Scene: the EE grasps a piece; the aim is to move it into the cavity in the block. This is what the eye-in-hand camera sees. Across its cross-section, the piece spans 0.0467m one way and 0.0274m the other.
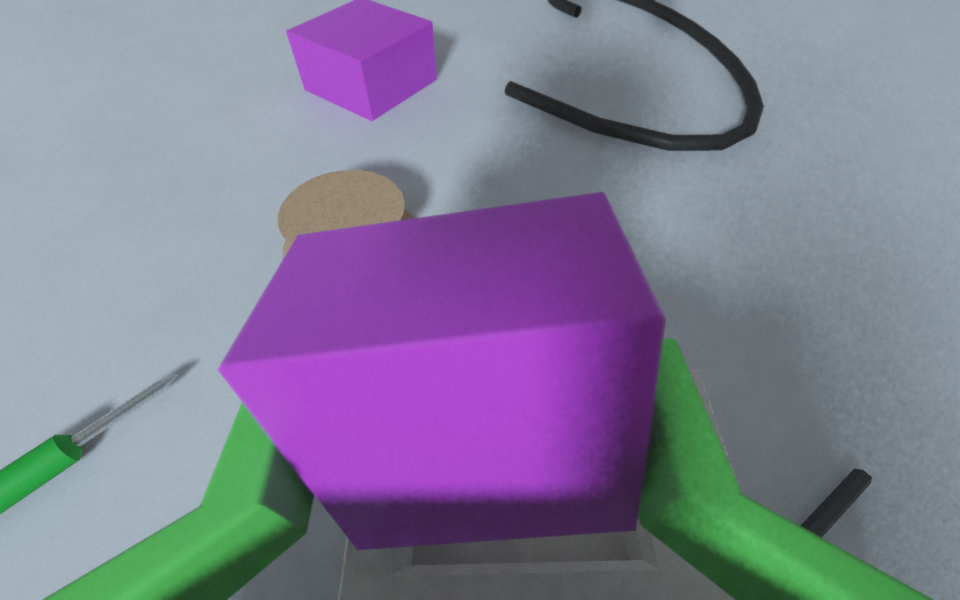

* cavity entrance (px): [520, 485]
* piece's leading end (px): [491, 466]
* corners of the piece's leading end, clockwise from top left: [384, 417], [600, 396], [635, 531], [358, 551]
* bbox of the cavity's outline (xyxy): [403, 419, 646, 564]
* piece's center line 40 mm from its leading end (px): [450, 307]
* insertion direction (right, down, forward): [0.00, 0.60, 0.80]
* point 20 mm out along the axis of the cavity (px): [528, 455]
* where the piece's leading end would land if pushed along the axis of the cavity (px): [489, 486]
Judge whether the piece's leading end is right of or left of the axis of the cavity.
left
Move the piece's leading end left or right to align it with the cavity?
right
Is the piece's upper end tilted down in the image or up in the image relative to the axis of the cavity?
up
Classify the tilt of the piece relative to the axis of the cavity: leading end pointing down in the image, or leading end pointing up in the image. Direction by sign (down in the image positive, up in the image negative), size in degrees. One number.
+14
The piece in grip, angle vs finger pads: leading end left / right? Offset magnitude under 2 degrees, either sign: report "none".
right
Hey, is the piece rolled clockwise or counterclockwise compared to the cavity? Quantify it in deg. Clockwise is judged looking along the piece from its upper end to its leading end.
0 degrees
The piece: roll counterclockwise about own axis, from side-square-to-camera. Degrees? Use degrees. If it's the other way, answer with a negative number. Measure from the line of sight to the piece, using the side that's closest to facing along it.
-12
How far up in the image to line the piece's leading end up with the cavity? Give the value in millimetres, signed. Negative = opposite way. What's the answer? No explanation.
0
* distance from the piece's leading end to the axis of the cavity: 7 mm
